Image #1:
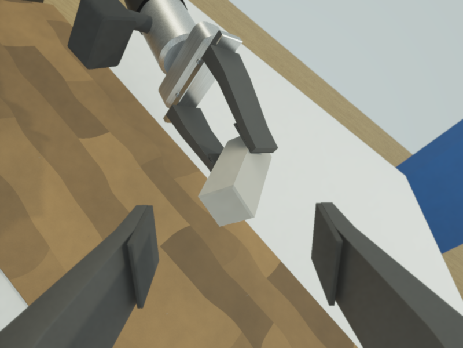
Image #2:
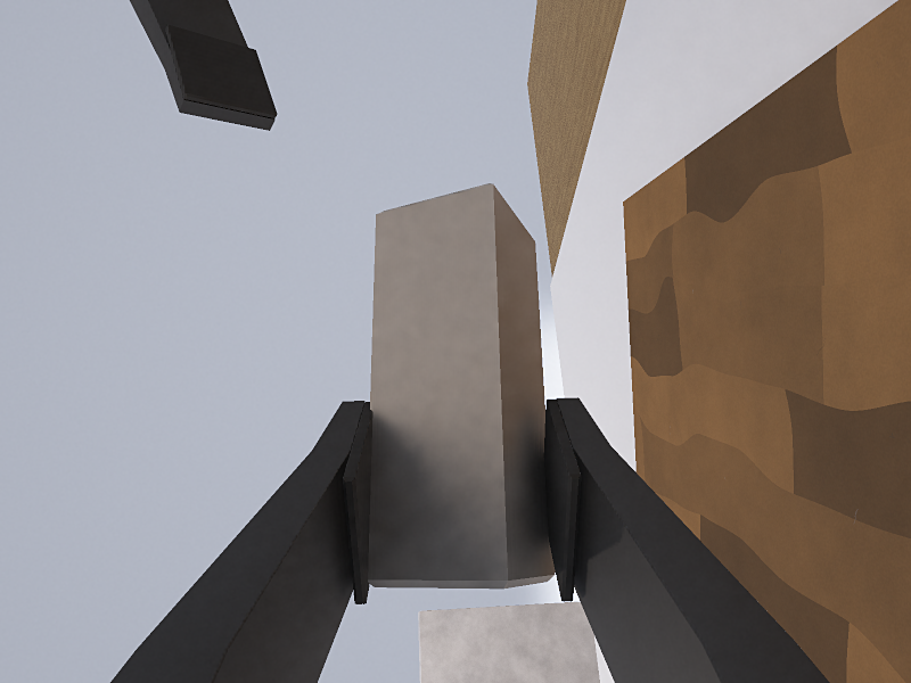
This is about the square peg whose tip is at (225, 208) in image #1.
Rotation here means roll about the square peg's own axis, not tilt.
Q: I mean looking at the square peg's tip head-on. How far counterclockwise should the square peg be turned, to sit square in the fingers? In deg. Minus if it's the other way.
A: 24.0
